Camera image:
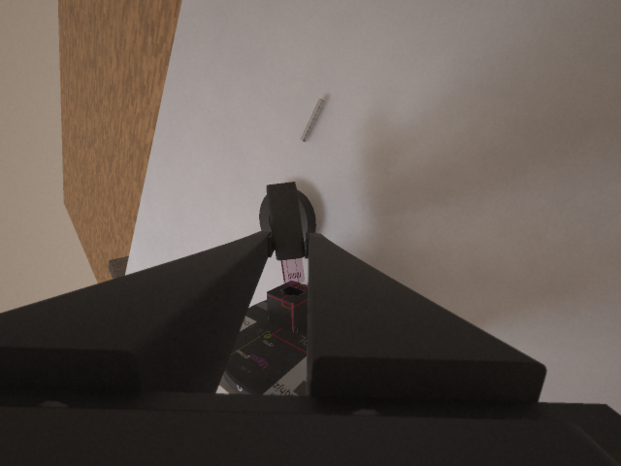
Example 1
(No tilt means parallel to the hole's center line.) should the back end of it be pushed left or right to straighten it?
right
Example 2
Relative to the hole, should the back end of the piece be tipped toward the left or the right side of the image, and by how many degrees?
Toward the right side, 7 degrees
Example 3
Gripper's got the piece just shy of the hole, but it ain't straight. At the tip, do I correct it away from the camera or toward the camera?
Away
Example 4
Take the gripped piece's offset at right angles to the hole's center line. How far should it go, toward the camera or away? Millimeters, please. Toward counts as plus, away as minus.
+5 mm
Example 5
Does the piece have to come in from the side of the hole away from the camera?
Yes
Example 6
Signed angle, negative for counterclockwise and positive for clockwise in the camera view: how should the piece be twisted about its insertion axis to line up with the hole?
38°
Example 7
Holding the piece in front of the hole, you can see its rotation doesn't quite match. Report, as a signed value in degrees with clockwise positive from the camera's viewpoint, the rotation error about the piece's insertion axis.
-38 degrees
